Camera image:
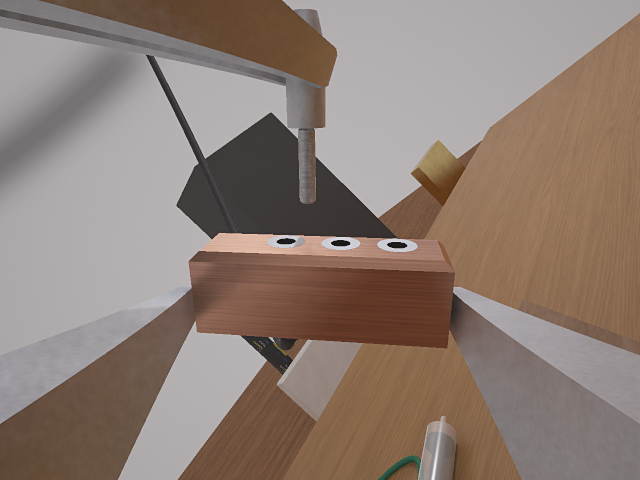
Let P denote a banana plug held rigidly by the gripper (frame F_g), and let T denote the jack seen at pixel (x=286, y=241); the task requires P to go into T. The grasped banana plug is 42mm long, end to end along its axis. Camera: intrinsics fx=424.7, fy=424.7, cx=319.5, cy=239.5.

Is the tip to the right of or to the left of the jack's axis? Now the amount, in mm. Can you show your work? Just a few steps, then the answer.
Tip at (307, 202), jack at (286, 241)
Gap along the axis ≈ 7.7 mm
Pushed straight in, it lands at (308, 232)
Its miss has a component of 22.7 px to the right
Scale that way ≈ 4.09 px/mm
Offset = 22.7 / 4.09 = 5.6 mm
Answer: right, 5.6 mm
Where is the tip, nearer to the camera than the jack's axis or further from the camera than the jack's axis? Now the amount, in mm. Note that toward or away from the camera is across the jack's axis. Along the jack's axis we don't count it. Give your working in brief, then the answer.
Tip at (307, 202), jack at (286, 241)
Gap along the axis ≈ 7.7 mm
Pushed straight in, it lands at (308, 232)
Its miss has a component of 8.9 px further from the camera
Scale that way ≈ 1.3 px/mm
Offset = 8.9 / 1.3 = 6.8 mm
Answer: further, 6.8 mm
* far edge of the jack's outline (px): (286, 238)
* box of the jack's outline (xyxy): [276, 238, 295, 244]
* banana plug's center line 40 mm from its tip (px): (304, 21)
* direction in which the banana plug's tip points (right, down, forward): [0.01, 0.95, 0.33]
